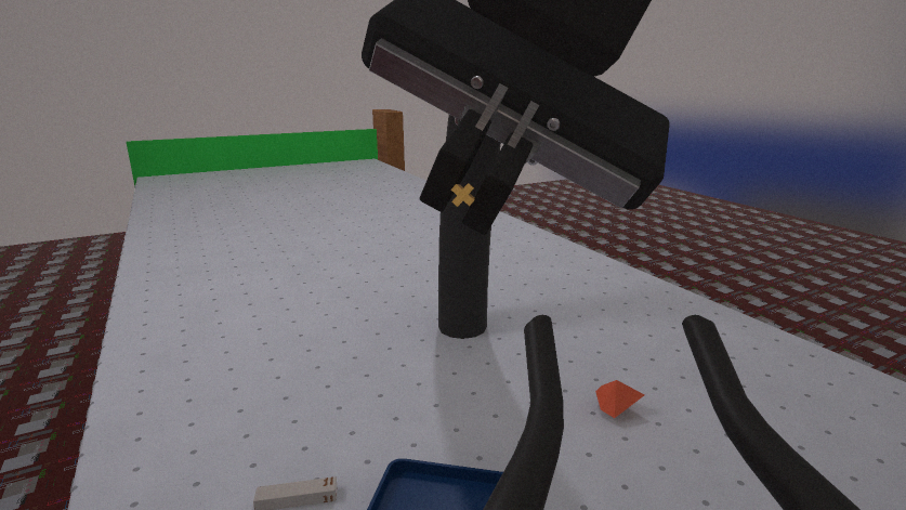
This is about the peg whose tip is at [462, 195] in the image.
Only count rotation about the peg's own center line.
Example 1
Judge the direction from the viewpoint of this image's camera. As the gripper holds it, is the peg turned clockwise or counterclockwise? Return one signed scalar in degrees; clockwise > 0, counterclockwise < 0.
13
